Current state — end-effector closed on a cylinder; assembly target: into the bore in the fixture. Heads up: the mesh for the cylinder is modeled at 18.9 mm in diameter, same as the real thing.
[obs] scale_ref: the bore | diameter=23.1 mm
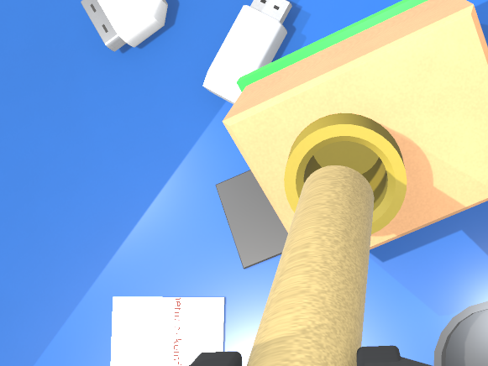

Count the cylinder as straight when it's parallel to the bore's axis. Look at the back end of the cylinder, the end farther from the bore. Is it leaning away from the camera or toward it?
Away

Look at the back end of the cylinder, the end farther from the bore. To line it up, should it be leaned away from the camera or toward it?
Toward it

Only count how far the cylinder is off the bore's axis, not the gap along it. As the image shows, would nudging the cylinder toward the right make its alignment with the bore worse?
No

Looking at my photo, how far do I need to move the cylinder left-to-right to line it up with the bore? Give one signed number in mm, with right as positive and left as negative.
+2.1 mm

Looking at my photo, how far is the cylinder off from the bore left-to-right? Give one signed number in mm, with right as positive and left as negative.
-2.1 mm

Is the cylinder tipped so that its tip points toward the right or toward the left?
Its tip points toward the right.

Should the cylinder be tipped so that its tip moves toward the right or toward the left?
Its tip should move toward the left.

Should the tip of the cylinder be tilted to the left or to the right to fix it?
The tip should be tilted to the left.

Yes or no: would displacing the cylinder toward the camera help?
Yes

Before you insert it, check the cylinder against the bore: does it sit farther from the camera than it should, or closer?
Farther
